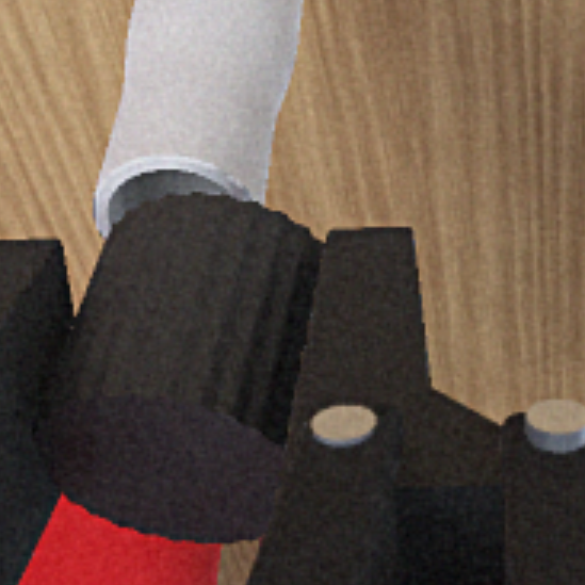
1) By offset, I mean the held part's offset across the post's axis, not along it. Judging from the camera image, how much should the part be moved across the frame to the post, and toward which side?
7 mm toward the left
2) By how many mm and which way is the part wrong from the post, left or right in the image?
7 mm right
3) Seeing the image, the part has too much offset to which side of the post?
The right
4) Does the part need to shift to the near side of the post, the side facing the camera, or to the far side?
far
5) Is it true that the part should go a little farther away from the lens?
Yes
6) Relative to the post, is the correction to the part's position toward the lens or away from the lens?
Away from the lens
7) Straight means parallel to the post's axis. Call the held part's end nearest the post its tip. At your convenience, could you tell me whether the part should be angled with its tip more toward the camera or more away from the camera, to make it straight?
Away
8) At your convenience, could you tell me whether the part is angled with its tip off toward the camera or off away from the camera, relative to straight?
Toward
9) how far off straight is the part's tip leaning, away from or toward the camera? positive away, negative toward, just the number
-5°
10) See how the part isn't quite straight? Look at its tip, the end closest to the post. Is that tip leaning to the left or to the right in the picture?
Right
